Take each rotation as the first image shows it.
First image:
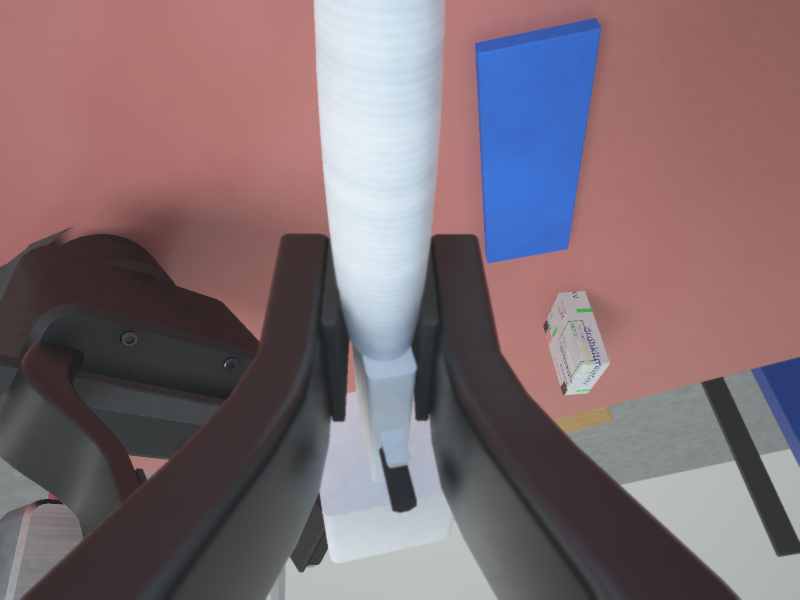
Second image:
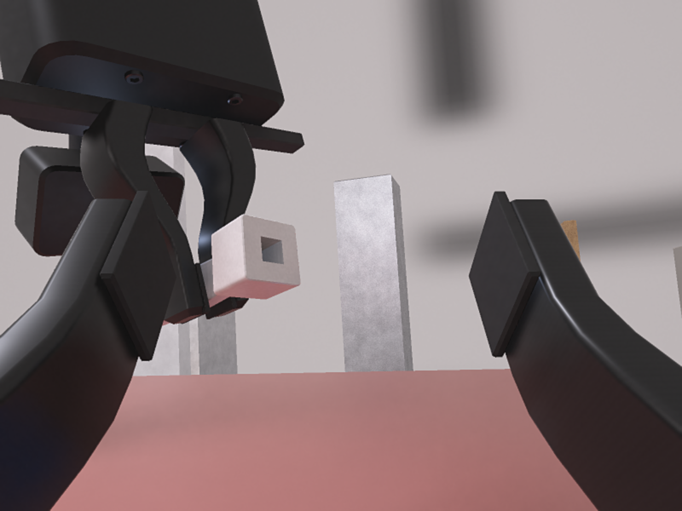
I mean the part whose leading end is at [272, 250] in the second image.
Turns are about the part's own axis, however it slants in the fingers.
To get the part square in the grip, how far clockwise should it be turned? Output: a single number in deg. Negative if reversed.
11

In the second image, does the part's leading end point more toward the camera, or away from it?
Toward

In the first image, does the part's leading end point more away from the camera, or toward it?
Away
